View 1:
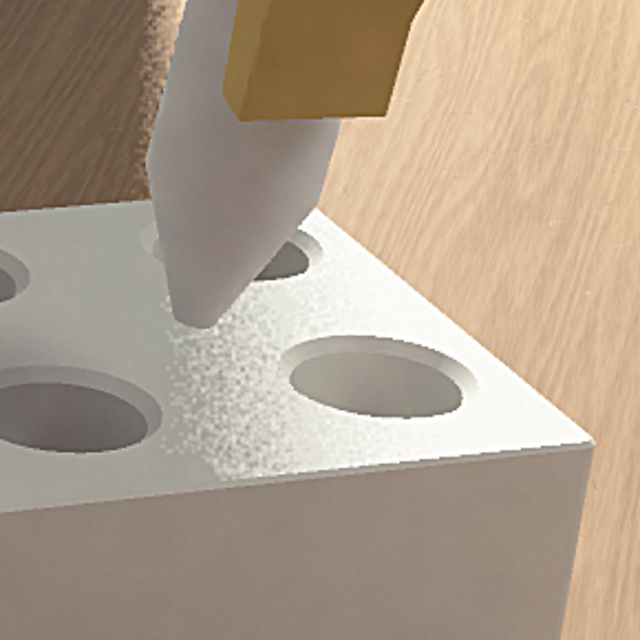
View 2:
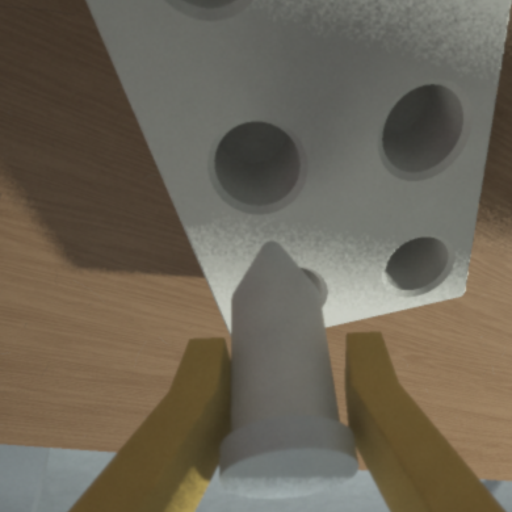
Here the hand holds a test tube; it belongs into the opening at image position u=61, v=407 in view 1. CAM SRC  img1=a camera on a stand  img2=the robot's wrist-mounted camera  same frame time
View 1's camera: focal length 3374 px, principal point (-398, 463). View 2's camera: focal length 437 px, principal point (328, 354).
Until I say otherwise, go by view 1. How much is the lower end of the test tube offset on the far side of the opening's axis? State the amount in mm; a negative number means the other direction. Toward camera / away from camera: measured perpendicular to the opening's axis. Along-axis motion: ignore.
6.8
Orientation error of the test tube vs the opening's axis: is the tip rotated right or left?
left
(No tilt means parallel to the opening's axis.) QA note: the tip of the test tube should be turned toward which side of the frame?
Right
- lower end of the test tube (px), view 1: (194, 318)
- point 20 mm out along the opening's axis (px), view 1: (73, 283)
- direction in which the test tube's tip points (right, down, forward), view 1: [-0.16, 0.86, 0.49]
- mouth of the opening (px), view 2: (258, 169)
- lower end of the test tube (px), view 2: (271, 248)
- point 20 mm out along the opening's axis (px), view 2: (265, 203)
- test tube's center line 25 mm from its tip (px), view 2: (276, 309)
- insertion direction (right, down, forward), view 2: [-0.19, -0.74, 0.65]
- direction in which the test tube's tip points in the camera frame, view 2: [-0.13, -0.82, 0.56]
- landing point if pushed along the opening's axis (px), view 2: (267, 225)
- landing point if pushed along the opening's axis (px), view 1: (184, 400)
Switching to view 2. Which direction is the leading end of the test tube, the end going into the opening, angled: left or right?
right
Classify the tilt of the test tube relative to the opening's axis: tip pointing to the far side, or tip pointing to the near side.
near side
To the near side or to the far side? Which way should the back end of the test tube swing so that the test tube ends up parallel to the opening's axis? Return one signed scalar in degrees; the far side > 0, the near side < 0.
-7
